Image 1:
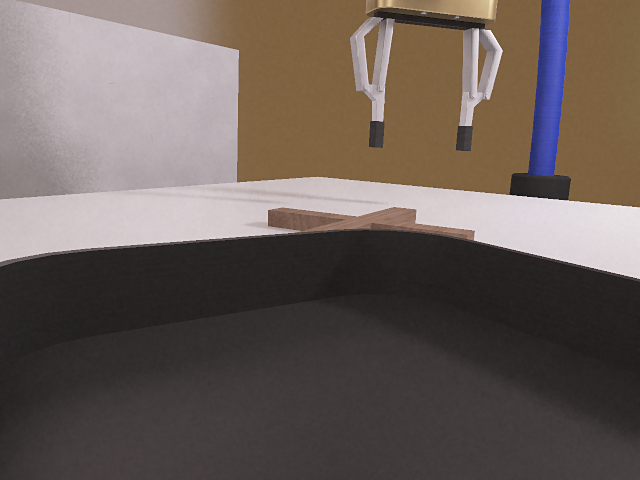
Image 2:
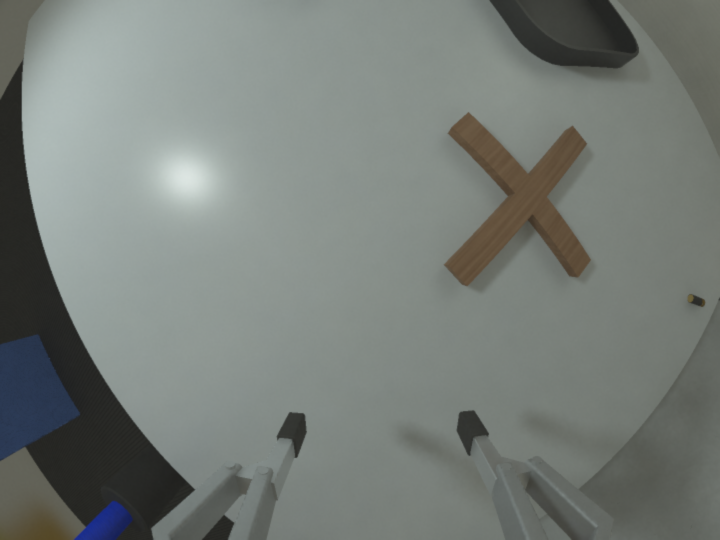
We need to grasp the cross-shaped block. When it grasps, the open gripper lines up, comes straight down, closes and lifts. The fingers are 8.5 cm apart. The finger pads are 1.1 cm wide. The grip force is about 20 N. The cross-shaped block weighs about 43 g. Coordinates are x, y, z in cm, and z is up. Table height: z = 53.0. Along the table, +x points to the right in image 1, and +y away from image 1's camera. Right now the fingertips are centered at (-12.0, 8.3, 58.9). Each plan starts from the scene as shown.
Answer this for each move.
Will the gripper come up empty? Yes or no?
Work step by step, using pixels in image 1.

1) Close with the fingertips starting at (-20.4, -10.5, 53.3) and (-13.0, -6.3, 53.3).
Open fingertips: (337, 237) and (437, 231)
Their height above the table: 0.3 cm
Way in: a finger hits the cross-shaped block at (325, 224).
Answer: Yes

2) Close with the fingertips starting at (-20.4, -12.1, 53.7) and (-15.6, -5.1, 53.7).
Open fingertips: (339, 235) and (400, 221)
Their height above the table: 0.7 cm
Way in: a finger hits the cross-shaped block at (329, 227).
Answer: Yes
